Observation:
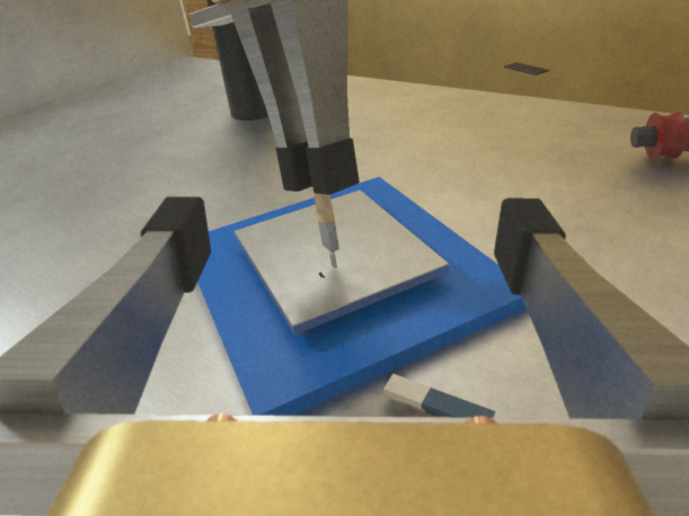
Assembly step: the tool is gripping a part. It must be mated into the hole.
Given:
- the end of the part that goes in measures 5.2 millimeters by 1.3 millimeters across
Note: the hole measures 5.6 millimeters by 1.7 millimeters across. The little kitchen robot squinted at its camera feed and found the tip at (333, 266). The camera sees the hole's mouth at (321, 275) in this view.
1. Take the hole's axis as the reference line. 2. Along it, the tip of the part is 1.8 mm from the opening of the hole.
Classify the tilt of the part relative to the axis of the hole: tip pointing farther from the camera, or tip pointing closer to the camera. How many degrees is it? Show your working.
If it were straight, the part would be seen about 55° from end-on
It's seen about 63° from end-on
Its rear end leans 63 - 55 = 8° farther from the camera, so its tip points closer to the camera
Answer: 8° closer
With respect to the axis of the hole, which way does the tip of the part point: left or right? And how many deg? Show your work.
Tip at (333, 266)
30 mm back along its center line: (323, 205)
If it were straight, that would be at (325, 209)
The difference has a component of 0.9 px left
At about 2.35 px/mm, that's 0.9 / 2.35 = 0.4 mm
Its rear end leans asin(0.4 / 30) = 1° that way, so its tip points right
Answer: 1° right
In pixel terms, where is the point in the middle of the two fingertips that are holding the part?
(321, 186)
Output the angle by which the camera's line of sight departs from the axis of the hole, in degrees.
54
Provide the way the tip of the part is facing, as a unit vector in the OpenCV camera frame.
[0.14, 0.90, 0.41]
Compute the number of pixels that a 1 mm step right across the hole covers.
2.2
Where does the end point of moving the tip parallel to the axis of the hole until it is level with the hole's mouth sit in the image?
(334, 269)
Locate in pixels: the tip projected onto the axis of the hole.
(320, 271)
